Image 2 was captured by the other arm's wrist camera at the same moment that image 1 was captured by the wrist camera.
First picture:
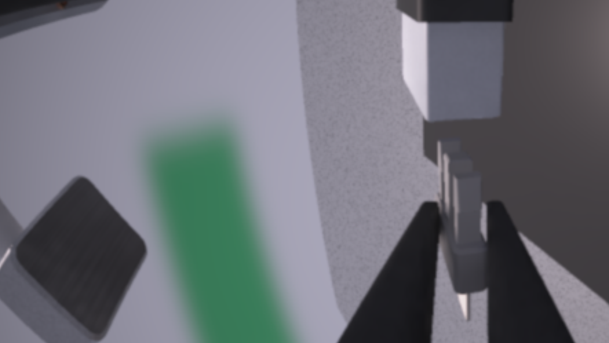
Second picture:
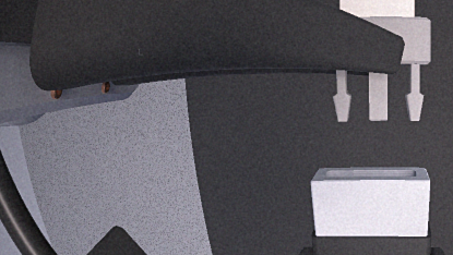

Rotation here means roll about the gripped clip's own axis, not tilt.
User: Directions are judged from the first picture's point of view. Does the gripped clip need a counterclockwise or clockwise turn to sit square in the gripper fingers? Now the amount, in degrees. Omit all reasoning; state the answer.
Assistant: 15° clockwise
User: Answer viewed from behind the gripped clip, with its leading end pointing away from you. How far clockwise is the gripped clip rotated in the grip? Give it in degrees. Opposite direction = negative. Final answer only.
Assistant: 15
